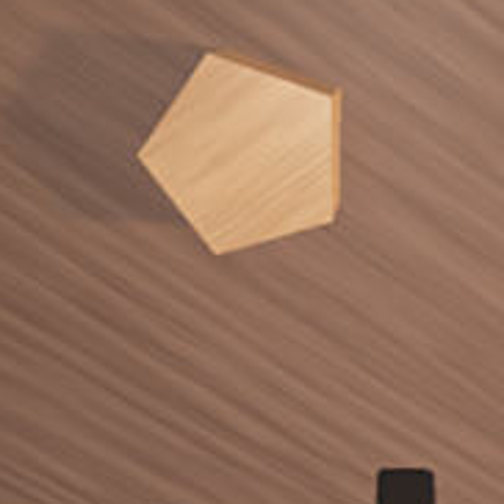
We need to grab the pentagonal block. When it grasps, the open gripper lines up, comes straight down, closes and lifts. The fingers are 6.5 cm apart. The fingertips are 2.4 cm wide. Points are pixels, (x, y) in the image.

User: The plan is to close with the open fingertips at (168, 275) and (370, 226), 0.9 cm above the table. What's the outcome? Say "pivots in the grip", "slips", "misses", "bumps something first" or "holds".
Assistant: holds
